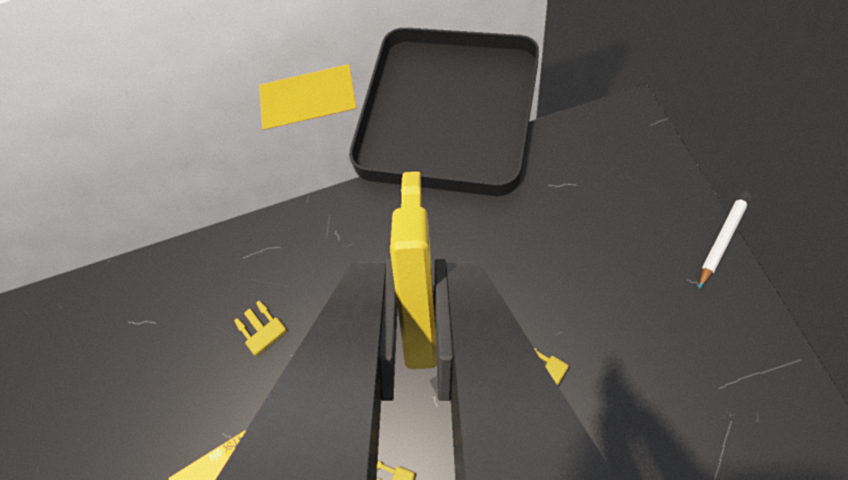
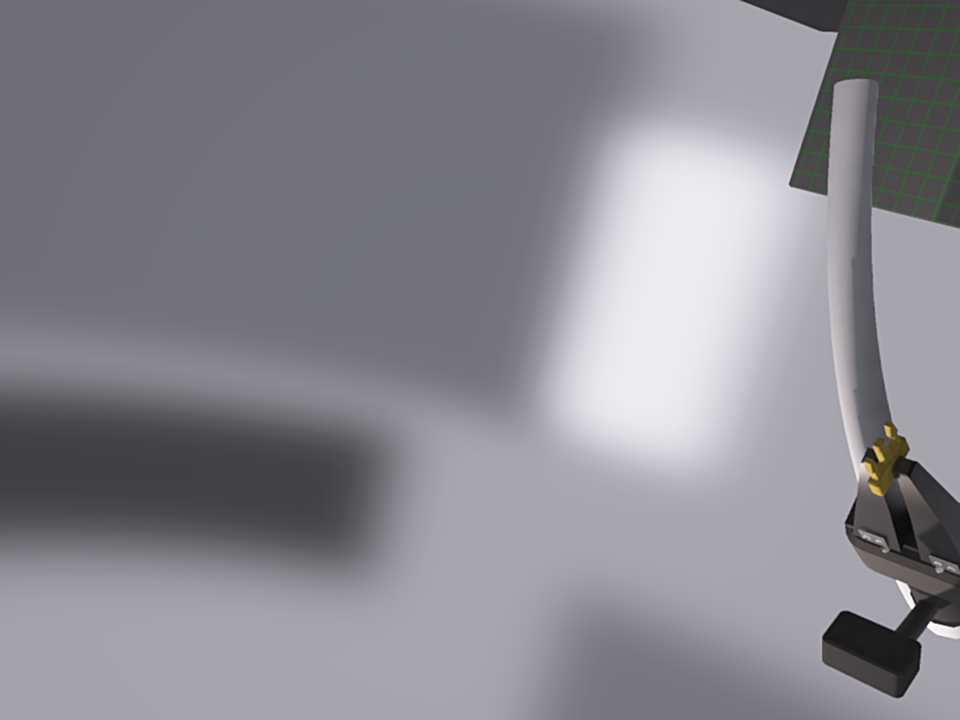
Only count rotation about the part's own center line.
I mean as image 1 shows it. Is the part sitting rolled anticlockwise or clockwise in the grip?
Anticlockwise
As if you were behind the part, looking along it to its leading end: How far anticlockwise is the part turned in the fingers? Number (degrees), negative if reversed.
5
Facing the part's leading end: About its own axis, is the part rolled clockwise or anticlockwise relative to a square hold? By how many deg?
Clockwise, 5 degrees
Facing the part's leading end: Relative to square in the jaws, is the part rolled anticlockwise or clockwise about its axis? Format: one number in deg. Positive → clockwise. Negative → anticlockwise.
5
